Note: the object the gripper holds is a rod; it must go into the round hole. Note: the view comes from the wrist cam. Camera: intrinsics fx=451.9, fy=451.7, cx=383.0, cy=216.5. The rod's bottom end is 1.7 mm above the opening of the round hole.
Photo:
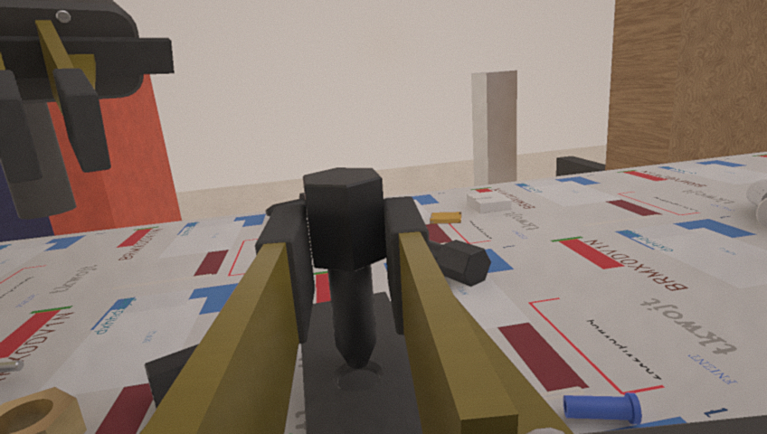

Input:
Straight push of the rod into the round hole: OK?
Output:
No. Shift the rod 3.4 mm towards the camera. Then guide it straight in.
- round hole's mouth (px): [357, 374]
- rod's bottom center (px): [358, 362]
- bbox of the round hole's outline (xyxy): [336, 362, 378, 388]
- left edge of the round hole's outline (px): [336, 378]
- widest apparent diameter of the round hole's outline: 43 px
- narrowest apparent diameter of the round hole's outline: 26 px
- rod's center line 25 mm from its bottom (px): [350, 285]
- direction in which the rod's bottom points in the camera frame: [0.06, 0.95, 0.32]
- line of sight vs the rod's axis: 54 degrees
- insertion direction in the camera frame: [0.08, 0.95, 0.29]
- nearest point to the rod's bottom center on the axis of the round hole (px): [357, 369]
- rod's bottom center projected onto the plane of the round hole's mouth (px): [358, 367]
